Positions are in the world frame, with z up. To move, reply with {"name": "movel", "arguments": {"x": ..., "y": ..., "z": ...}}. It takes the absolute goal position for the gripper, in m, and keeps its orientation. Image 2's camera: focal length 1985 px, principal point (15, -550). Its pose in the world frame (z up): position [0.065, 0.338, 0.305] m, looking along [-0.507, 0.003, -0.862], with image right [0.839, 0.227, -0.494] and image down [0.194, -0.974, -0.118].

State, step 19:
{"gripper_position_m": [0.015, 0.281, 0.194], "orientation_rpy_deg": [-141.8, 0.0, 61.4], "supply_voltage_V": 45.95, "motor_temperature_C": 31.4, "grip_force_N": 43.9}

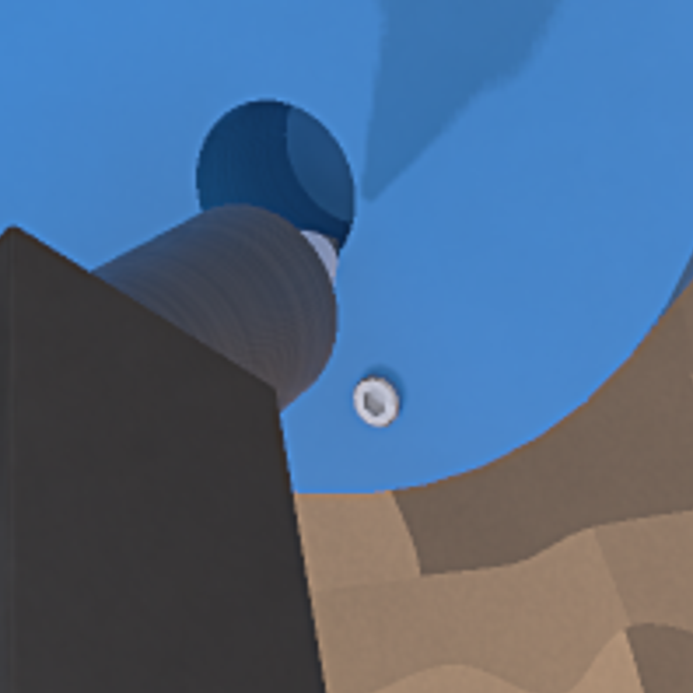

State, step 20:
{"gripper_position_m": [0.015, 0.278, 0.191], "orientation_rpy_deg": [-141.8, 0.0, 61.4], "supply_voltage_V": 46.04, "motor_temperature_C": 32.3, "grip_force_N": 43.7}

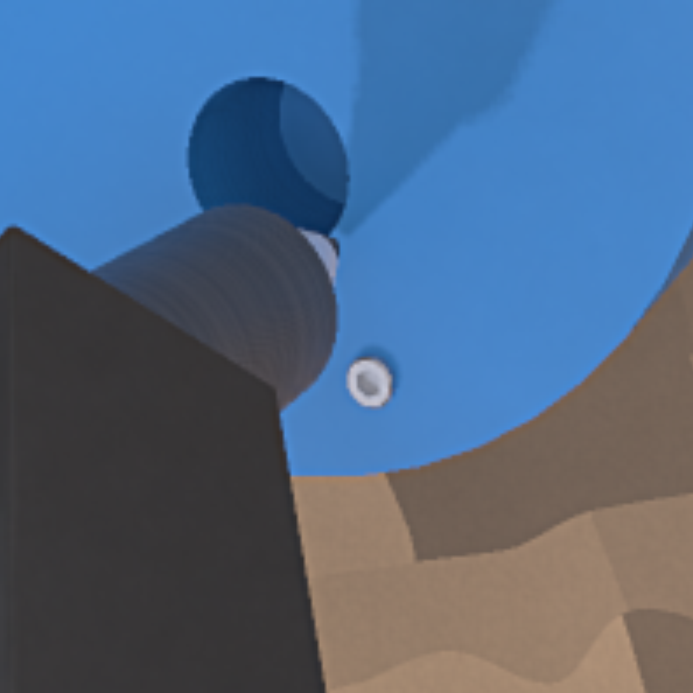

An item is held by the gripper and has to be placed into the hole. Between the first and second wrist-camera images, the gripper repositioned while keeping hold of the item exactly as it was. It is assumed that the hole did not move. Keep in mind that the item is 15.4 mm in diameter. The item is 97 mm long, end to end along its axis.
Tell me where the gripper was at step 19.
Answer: [0.015, 0.281, 0.194]
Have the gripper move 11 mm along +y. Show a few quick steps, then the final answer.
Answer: Now at [0.015, 0.278, 0.191]
Move by [0.000, 0.011, 0.000]
x: 0.015 + 0.000 = 0.015
y: 0.278 + 0.011 = 0.289
z: 0.191 + 0.000 = 0.191
Final answer: {"name": "movel", "arguments": {"x": 0.015, "y": 0.289, "z": 0.191}}
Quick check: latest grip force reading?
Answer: 43.7 N
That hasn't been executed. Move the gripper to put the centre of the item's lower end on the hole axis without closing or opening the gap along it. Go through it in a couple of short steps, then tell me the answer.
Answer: Now at [0.015, 0.278, 0.191]
Move by [-0.008, 0.004, 0.000]
x: 0.015 - 0.008 = 0.007
y: 0.278 + 0.004 = 0.282
z: 0.191 + 0.000 = 0.191
Final answer: {"name": "movel", "arguments": {"x": 0.007, "y": 0.282, "z": 0.191}}
